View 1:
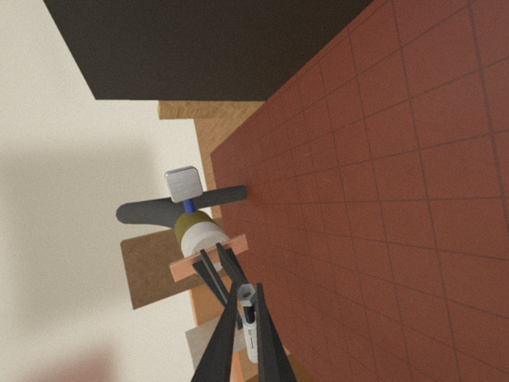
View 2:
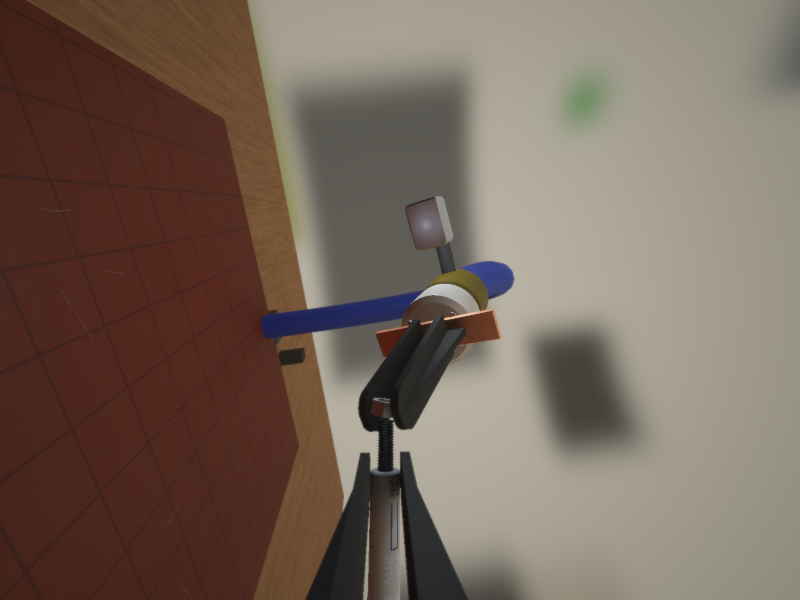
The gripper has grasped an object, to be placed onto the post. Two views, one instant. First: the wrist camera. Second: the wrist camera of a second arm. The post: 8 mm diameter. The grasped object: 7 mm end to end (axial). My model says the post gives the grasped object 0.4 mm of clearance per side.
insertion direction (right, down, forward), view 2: [0.00, 0.97, -0.23]

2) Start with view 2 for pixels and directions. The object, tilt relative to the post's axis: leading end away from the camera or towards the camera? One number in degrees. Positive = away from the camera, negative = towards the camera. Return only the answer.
4.3

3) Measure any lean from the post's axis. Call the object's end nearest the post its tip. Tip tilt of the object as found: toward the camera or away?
As found, the tip is tilted 4.3° away from the camera.

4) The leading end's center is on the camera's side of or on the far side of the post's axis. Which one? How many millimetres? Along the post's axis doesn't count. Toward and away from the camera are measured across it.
1 mm to the camera's side
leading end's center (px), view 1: (247, 297)
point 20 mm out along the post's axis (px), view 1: (245, 284)
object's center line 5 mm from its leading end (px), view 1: (246, 293)
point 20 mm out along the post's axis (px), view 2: (386, 378)

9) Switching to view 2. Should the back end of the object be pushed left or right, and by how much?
Left, 7.8°
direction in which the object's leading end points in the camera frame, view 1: [0.23, 0.84, 0.49]
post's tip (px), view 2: (386, 420)
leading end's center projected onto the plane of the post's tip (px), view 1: (248, 300)
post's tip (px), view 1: (247, 301)
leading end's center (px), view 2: (384, 414)
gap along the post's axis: 3 mm
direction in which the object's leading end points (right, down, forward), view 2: [-0.14, 0.98, -0.16]
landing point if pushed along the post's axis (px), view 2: (384, 420)

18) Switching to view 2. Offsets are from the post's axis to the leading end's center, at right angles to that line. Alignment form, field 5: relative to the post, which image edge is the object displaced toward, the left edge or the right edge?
Left edge

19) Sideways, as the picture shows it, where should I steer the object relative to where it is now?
Further right
